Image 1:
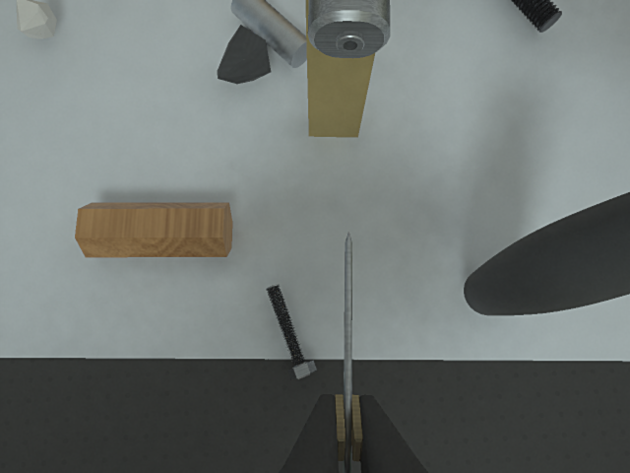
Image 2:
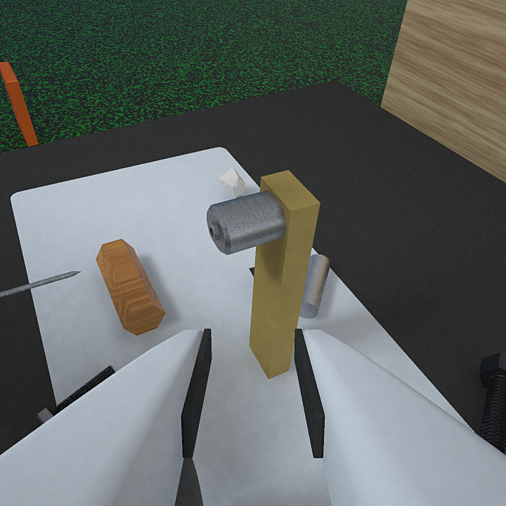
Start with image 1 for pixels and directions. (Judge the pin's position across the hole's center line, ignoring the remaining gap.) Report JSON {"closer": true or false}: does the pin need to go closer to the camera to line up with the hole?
{"closer": true}
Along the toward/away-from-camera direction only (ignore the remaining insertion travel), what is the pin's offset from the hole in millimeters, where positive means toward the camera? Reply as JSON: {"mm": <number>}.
{"mm": -1.1}
